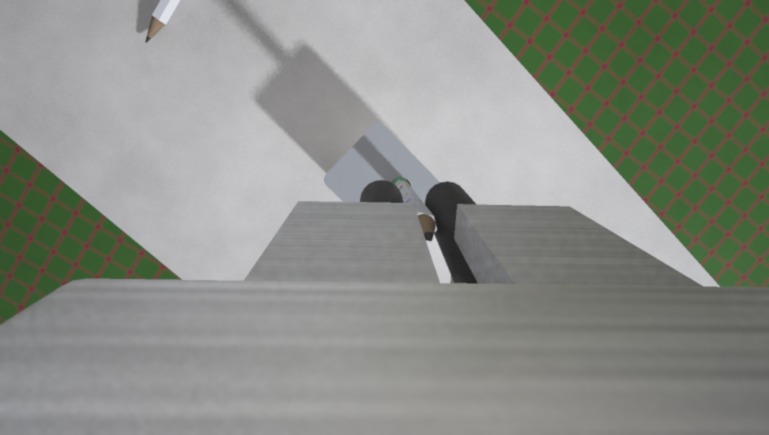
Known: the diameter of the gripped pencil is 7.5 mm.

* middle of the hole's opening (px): (400, 188)
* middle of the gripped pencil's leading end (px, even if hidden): (399, 185)
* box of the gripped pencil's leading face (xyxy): [394, 179, 405, 190]
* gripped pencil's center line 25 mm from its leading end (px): (404, 192)
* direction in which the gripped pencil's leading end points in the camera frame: [-0.03, -0.19, 0.98]

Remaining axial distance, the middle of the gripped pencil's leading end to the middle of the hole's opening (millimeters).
Unclear when looking along the axis: probably 0 to 11 mm. A side view would help.
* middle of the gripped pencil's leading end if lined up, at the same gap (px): (400, 188)

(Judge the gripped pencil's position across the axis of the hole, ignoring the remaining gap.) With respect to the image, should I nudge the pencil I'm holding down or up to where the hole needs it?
down
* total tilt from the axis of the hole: 0 degrees
